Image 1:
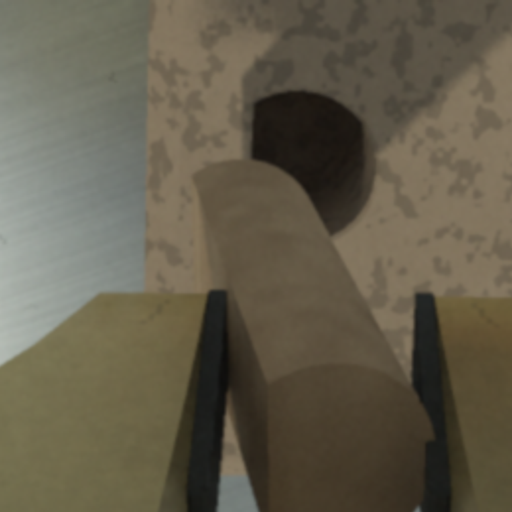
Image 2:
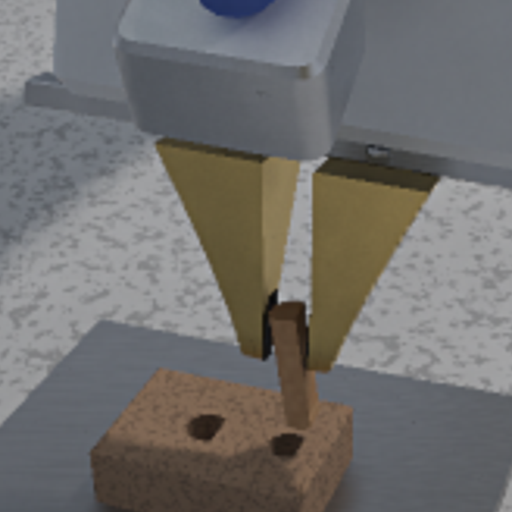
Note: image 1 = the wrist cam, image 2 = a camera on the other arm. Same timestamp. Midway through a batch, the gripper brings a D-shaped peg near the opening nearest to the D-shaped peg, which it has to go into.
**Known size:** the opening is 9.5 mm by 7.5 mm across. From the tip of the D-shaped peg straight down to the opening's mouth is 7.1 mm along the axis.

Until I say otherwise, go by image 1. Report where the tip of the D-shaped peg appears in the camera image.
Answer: [238, 237]
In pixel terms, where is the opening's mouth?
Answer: [297, 170]
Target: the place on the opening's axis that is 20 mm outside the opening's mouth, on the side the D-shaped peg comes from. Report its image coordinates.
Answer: [318, 291]
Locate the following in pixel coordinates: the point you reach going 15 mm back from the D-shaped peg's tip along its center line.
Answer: [279, 337]
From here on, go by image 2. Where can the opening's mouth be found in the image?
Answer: [288, 444]
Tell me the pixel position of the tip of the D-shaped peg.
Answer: [304, 418]
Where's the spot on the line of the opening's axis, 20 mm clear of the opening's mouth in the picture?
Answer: [286, 373]
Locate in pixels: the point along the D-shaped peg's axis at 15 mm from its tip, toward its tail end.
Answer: [296, 363]
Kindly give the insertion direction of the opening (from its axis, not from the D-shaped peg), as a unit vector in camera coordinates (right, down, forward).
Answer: [0.03, 0.90, 0.43]
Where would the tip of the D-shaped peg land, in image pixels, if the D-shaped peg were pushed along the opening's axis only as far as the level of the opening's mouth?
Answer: [305, 443]
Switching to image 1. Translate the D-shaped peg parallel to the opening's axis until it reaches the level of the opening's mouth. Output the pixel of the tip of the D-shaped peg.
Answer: [235, 197]
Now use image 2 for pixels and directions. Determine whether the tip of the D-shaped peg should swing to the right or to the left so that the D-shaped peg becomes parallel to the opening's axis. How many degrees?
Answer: 6° left
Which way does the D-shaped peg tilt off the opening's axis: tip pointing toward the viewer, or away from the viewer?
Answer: Toward
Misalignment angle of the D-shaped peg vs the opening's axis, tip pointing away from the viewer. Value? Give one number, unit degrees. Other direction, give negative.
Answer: -2
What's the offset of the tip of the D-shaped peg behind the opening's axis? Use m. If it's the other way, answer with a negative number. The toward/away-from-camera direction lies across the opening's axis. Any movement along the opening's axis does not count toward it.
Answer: 0.0005
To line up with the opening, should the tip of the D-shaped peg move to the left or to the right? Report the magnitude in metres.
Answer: 0.0040 m left
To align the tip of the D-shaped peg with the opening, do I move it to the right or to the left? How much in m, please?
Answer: 0.0040 m left
